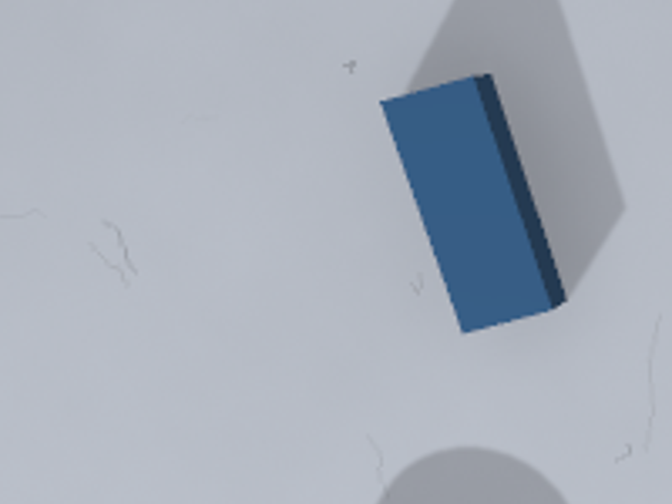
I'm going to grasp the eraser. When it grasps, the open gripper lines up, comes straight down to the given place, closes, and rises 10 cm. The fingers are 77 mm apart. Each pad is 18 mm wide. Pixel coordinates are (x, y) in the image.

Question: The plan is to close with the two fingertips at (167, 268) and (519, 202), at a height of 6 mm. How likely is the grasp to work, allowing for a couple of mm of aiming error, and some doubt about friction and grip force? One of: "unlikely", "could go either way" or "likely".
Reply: could go either way
